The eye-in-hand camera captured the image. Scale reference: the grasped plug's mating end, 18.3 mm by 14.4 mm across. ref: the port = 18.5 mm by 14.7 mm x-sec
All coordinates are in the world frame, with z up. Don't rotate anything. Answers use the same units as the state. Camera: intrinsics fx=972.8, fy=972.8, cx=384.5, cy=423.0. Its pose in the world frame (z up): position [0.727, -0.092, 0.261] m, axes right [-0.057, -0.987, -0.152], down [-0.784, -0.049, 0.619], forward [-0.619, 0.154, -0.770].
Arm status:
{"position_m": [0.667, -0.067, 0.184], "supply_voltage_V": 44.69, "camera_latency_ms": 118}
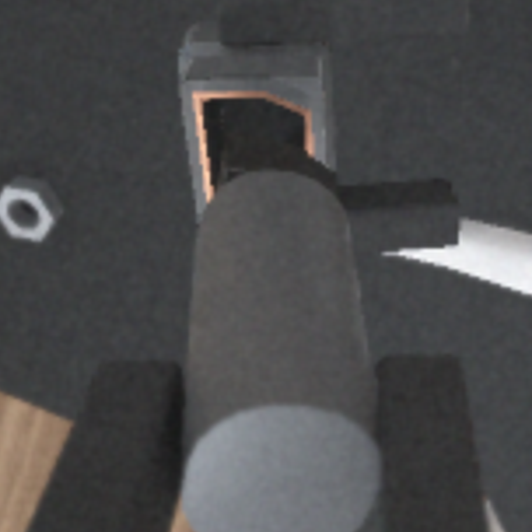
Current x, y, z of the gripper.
[0.667, -0.067, 0.184]
